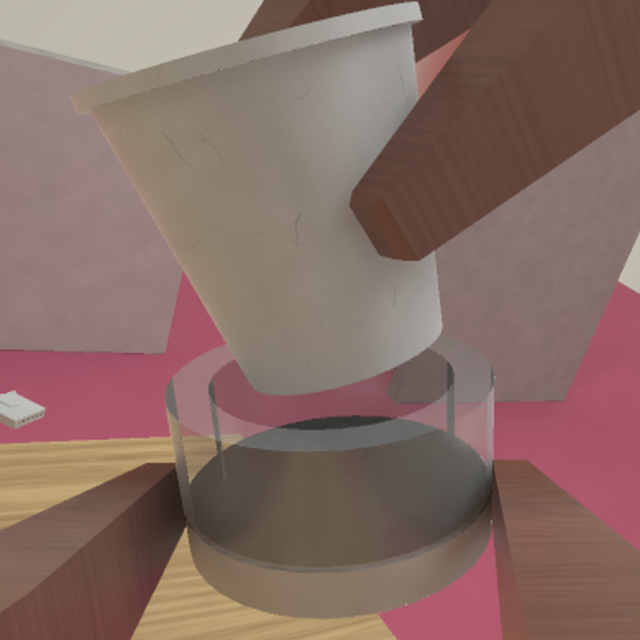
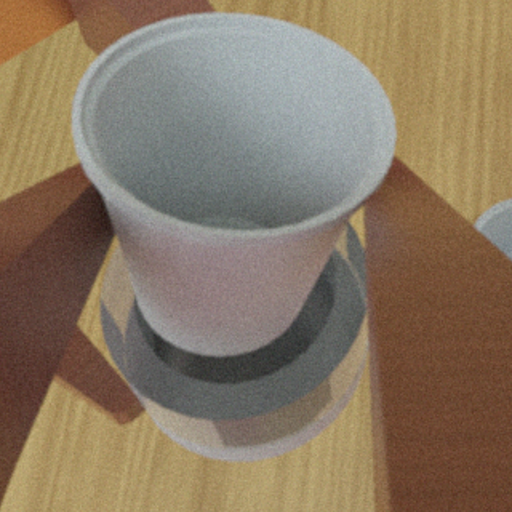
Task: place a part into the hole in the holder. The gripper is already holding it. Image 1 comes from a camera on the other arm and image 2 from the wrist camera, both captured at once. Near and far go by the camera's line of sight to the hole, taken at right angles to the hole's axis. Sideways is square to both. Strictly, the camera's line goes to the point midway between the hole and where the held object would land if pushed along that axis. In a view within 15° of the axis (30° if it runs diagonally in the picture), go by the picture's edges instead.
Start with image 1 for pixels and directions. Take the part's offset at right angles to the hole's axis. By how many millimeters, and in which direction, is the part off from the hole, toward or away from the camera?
1 mm toward the camera
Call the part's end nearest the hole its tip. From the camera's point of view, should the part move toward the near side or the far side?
Toward the far side.
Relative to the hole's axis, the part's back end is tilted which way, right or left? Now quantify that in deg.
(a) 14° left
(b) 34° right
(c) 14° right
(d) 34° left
a
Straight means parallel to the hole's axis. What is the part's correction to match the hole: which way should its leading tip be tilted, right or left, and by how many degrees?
Left, 14 degrees
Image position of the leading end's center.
(346, 350)
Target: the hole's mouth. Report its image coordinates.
(333, 376)
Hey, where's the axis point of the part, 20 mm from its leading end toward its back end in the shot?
(302, 215)
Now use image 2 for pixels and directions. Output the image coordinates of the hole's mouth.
(236, 283)
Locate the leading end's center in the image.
(222, 280)
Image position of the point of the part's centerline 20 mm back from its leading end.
(230, 207)
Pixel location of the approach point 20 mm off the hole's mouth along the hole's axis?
(221, 229)
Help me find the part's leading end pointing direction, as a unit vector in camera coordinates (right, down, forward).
[-0.20, 0.72, 0.67]
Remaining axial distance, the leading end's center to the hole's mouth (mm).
4 mm
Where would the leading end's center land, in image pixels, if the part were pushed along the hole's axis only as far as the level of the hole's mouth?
(225, 290)
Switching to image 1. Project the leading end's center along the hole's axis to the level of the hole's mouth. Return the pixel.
(348, 377)
